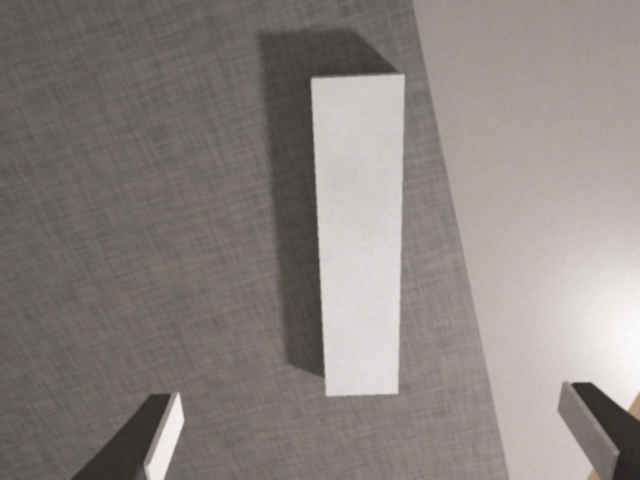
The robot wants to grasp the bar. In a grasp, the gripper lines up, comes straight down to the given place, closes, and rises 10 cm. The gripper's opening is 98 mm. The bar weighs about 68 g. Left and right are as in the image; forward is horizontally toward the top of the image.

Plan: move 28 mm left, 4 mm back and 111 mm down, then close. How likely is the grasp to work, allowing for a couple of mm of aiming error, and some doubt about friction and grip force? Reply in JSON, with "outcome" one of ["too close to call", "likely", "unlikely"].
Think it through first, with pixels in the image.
Open fingertips: (183, 250) and (391, 243)
Their height above the table: 3 mm
Way in: a finger hits the bar at (398, 243).
Answer: {"outcome": "unlikely"}
